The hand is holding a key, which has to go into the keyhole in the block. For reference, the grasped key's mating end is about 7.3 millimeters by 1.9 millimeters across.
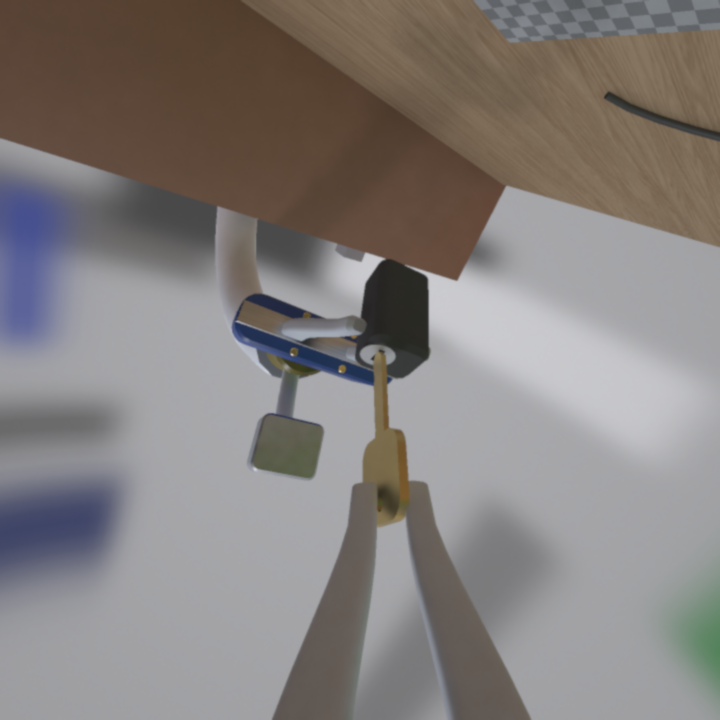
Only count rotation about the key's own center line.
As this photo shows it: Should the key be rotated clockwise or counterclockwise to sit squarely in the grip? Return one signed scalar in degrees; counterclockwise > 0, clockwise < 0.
27
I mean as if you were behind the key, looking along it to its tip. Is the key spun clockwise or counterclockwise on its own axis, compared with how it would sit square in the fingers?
clockwise
